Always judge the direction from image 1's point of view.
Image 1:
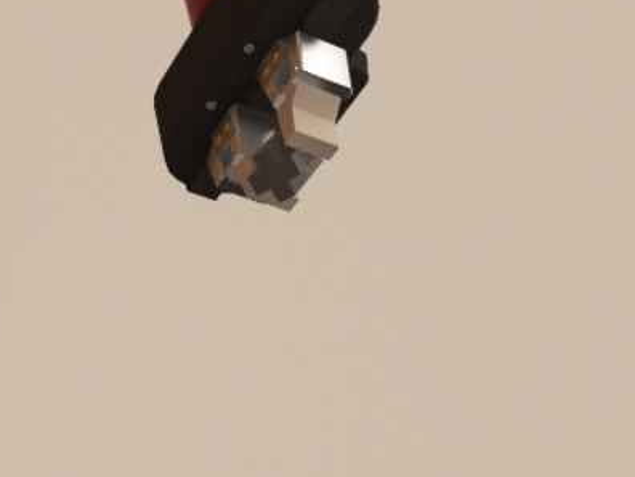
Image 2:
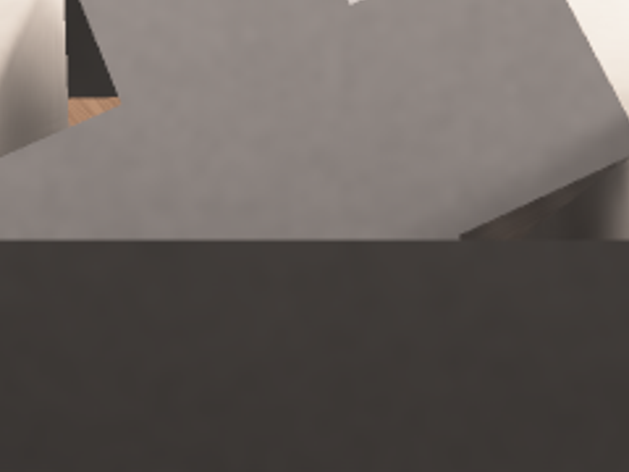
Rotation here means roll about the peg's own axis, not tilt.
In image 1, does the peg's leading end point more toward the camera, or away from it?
toward
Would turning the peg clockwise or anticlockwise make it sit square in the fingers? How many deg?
anticlockwise, 24°
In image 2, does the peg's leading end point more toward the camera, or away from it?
away
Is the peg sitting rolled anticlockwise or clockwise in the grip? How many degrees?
clockwise, 24°
